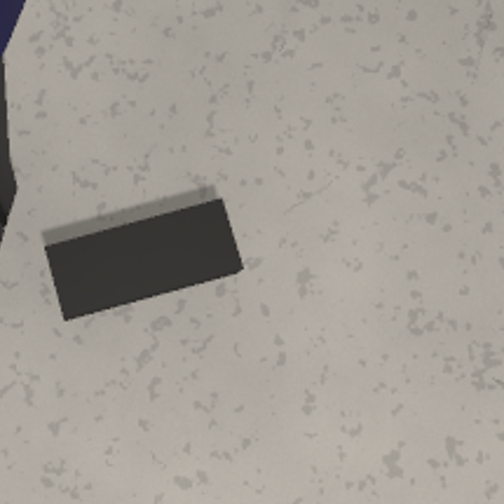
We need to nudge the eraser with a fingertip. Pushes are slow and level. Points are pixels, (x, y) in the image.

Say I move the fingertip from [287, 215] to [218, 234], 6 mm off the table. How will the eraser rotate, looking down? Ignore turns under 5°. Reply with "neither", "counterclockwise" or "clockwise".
neither
